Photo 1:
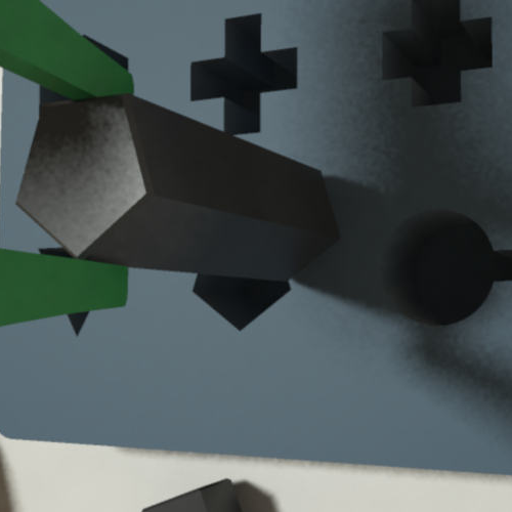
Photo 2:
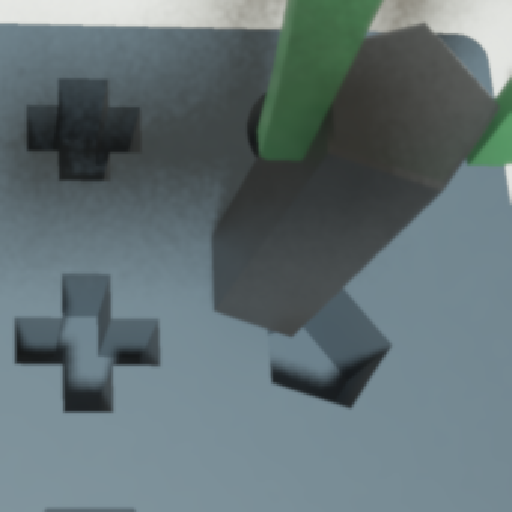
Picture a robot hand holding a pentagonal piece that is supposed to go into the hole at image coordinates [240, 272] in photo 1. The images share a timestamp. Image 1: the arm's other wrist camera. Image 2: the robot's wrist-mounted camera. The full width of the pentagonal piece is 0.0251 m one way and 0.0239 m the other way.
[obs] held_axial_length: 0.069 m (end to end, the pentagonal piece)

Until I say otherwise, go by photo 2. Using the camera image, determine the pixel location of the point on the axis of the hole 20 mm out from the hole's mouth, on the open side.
(358, 310)

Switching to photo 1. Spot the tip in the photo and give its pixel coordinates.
(289, 221)

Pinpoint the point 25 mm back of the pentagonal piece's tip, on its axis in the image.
(232, 207)

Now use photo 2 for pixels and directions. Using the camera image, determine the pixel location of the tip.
(266, 276)

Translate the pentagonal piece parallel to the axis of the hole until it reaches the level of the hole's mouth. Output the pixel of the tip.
(263, 279)

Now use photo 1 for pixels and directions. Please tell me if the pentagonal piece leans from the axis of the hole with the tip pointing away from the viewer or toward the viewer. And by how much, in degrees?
1° toward

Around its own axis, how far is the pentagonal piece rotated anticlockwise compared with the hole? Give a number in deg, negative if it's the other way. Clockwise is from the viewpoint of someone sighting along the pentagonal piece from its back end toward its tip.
-1

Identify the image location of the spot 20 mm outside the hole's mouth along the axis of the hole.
(194, 266)

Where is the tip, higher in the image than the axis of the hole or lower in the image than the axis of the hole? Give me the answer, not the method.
Higher

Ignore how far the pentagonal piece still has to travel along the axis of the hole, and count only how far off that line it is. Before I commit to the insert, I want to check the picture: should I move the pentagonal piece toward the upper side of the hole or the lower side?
Move it toward the lower side in the picture.

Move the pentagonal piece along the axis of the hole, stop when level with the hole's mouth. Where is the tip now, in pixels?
(293, 222)

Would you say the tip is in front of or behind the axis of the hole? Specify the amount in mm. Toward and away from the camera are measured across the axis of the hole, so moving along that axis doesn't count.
11 mm in front

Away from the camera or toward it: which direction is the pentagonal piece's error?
Toward the camera.

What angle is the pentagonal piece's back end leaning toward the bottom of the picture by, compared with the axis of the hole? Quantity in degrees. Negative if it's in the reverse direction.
1

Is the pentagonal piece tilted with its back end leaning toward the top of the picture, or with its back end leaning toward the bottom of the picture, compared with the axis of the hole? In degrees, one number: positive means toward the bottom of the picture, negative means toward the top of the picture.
1

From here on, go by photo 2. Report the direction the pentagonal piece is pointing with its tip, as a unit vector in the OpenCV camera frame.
[-0.05, 0.29, 0.96]

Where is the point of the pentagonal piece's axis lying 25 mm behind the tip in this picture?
(305, 227)

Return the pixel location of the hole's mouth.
(323, 344)

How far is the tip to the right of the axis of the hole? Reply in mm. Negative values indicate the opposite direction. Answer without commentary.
-11

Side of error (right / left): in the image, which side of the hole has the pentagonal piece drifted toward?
Left
